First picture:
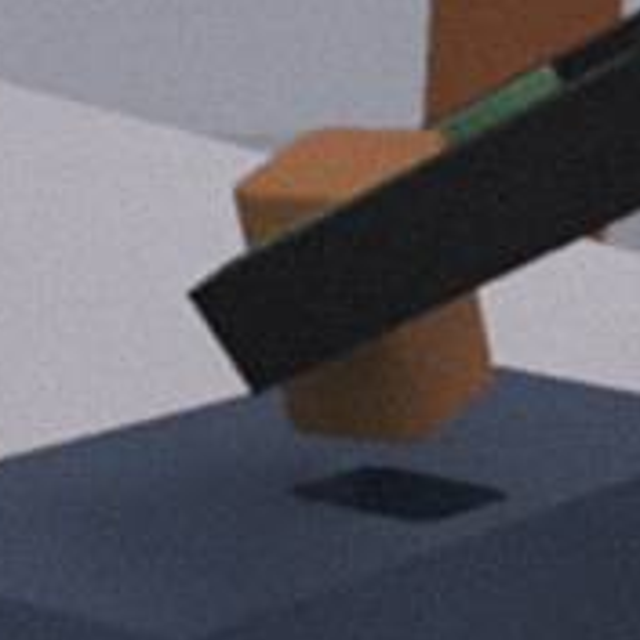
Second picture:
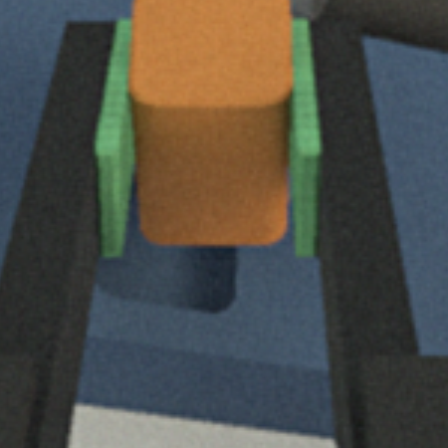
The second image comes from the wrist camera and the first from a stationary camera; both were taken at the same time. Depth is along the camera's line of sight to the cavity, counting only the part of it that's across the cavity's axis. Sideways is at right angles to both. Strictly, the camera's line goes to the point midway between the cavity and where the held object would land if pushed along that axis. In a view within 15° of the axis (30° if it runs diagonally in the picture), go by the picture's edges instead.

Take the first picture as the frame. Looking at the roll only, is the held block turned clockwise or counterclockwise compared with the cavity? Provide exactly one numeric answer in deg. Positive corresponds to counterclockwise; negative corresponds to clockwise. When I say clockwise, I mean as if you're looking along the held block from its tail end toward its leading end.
0

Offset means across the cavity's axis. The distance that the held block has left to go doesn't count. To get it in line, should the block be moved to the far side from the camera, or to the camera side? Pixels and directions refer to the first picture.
To the camera side, 4.5 mm.

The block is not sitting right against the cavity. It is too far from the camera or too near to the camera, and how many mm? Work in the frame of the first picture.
Too far from the camera, by 4.5 mm.

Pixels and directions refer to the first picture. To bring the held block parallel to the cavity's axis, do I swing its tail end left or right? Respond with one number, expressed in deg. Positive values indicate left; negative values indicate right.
-14

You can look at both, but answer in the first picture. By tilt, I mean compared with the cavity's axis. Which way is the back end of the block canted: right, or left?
It's canted left.

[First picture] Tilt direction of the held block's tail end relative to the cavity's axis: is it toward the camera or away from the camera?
toward
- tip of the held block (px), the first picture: (393, 401)
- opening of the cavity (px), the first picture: (399, 493)
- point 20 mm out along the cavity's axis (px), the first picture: (409, 302)
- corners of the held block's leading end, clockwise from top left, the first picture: (285, 431), (369, 361), (499, 372), (419, 445)
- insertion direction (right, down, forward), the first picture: [-0.08, 0.95, 0.32]
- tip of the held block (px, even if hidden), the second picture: (214, 187)
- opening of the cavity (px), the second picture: (167, 239)
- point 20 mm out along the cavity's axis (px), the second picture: (215, 159)
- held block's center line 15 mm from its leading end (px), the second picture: (212, 109)
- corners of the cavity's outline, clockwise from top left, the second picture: (101, 163), (238, 188), (235, 316), (91, 294)
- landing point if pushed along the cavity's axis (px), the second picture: (193, 219)
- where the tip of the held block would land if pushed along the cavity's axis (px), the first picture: (389, 481)
